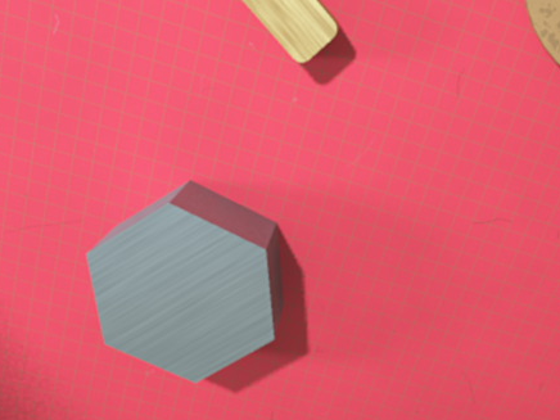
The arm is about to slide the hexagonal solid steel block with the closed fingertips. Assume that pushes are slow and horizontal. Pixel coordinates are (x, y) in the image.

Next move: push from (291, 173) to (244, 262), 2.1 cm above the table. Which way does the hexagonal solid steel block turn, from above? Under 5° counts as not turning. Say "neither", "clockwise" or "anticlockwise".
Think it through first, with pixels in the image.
In the image, it goes mostly down.
The center of mass is at (192, 281). Projected to the push's height, it's at (189, 287).
The push's line passes right of the center of mass.
Pushing down, right of the center of mass, turns it clockwise.
Answer: clockwise
